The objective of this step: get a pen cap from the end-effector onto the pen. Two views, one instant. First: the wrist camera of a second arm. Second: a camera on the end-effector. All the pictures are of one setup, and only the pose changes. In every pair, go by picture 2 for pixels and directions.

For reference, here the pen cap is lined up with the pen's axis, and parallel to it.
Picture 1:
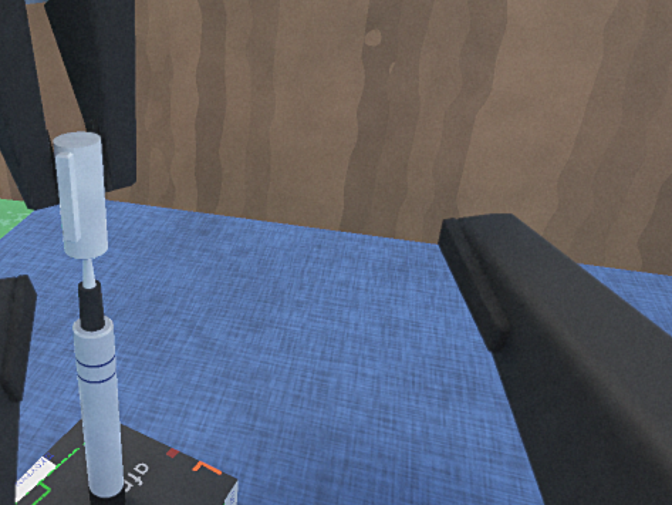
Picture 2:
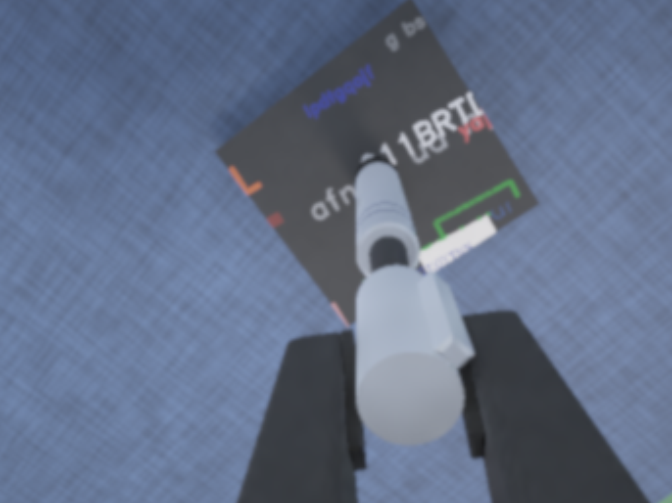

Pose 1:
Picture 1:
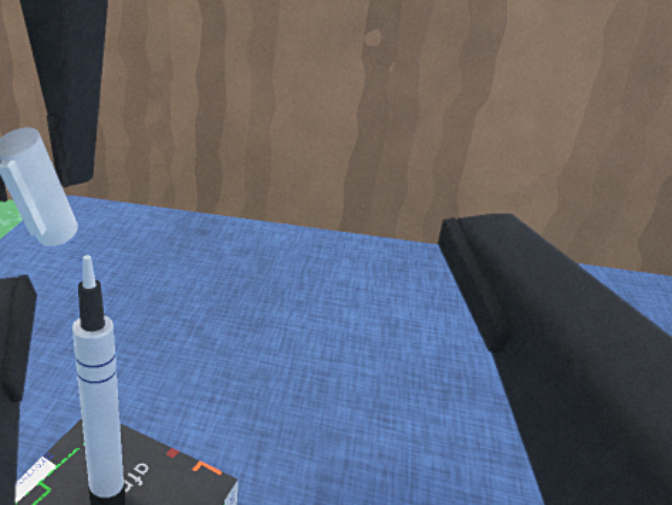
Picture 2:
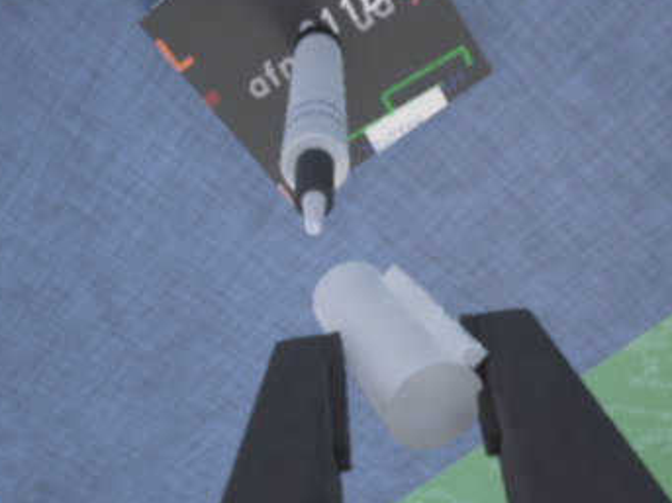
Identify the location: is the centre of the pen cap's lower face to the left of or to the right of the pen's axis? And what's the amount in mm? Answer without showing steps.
right, 5 mm

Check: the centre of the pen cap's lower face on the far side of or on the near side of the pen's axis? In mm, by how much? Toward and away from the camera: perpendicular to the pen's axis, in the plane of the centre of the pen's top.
far side, 9 mm
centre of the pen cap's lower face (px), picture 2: (349, 296)

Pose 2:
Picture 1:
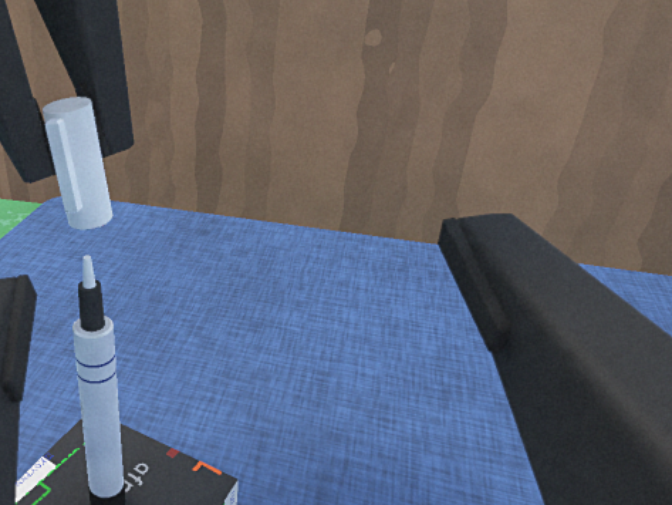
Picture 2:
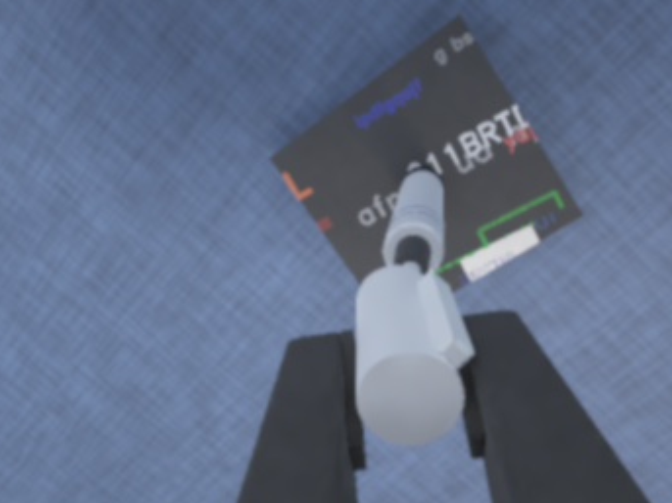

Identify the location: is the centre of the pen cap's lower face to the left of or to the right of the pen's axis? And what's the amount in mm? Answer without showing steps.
left, 2 mm

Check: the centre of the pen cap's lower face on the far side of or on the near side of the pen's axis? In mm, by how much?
near side, 1 mm
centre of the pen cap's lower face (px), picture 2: (395, 301)
